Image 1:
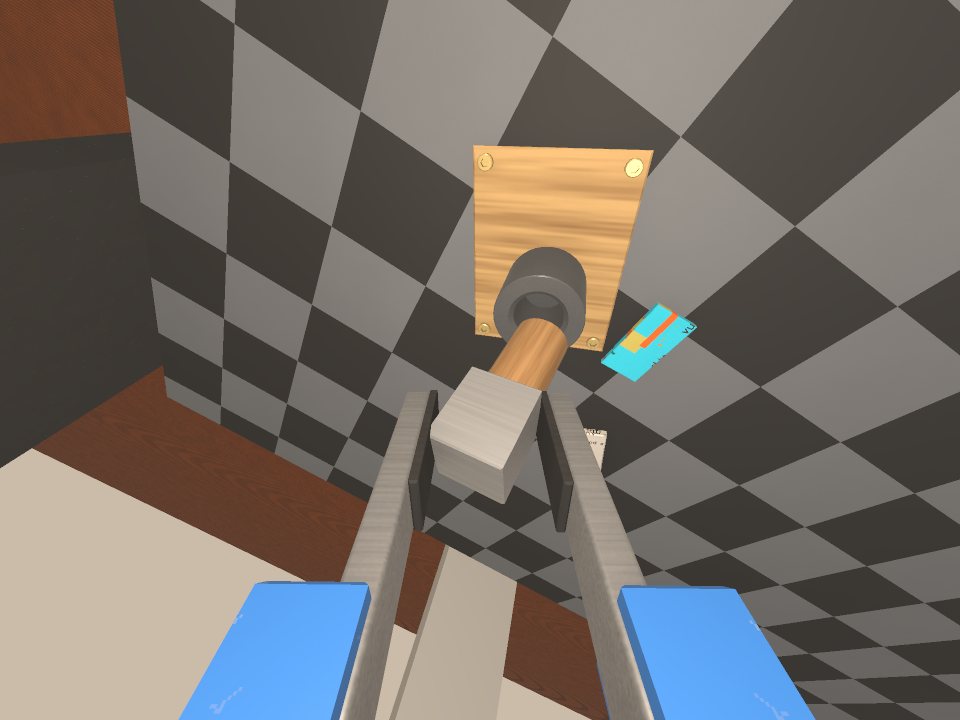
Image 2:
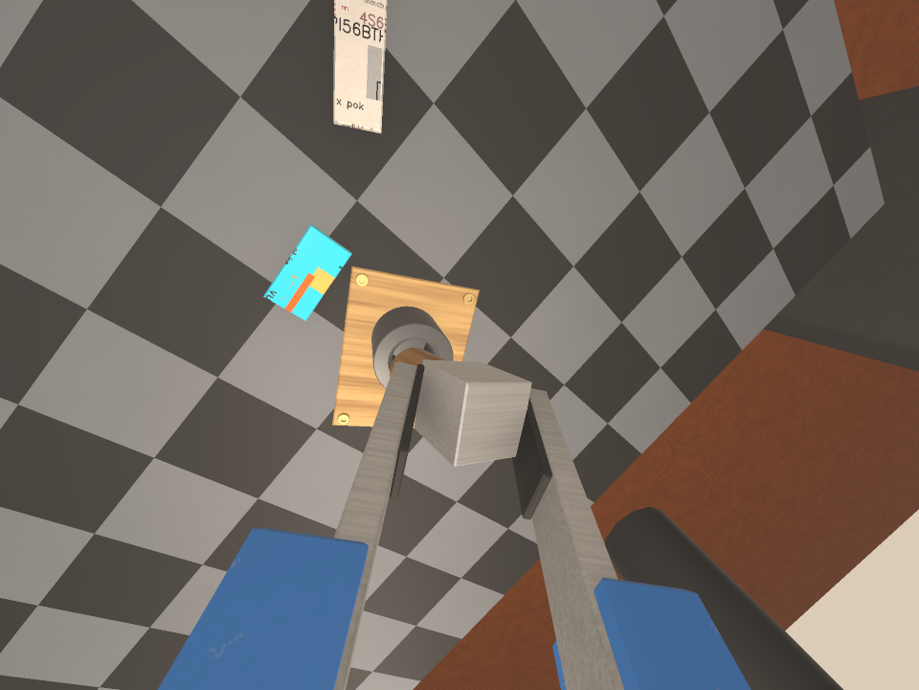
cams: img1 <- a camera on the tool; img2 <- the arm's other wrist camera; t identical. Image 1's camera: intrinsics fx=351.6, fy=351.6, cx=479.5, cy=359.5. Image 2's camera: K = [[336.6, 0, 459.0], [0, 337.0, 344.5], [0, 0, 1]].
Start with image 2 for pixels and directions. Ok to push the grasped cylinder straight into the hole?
Not yet. Tilt the grasped cylinder's rear end 17 deg left and 3 deg away from the camera, pivoting on its tip. Shift the grasped cylinder 2.7 mm right and 2.2 mm away from the camera. Then push it straight in.
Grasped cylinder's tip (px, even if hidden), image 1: [543, 337]
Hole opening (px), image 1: [537, 318]
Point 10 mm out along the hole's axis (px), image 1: [534, 332]
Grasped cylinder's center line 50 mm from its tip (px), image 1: [481, 444]
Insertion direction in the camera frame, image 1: [0.24, -0.59, 0.77]
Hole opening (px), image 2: [414, 361]
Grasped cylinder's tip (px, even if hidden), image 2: [410, 369]
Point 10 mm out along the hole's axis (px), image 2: [418, 370]
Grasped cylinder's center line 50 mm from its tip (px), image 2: [477, 411]
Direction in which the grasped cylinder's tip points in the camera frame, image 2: [-0.51, -0.18, 0.84]
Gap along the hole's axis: 11.5 mm
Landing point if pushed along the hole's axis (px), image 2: [407, 359]
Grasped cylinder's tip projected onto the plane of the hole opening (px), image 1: [546, 321]
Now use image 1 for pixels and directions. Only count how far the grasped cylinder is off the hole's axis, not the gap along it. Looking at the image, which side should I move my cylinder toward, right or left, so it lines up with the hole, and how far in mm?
Left, 3.4 mm
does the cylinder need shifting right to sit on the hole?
no
